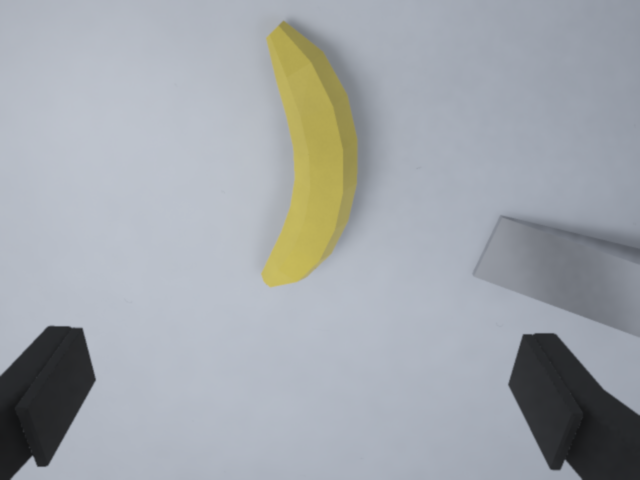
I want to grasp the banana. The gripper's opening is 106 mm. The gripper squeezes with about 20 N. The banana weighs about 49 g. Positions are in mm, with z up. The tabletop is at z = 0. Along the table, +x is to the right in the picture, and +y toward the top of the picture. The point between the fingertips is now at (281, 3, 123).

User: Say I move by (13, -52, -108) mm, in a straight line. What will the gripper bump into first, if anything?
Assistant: Nothing
